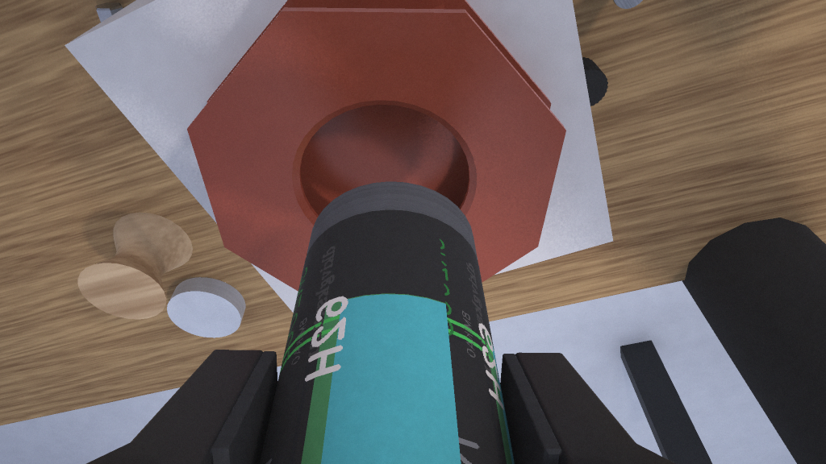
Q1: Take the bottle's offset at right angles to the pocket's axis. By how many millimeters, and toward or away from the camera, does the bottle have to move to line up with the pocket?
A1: 1.0 mm toward the camera.

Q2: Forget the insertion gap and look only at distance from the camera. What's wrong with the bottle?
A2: Too far from the camera.

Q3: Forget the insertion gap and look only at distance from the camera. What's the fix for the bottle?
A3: Move it toward the camera.

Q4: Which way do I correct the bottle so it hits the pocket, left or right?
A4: left
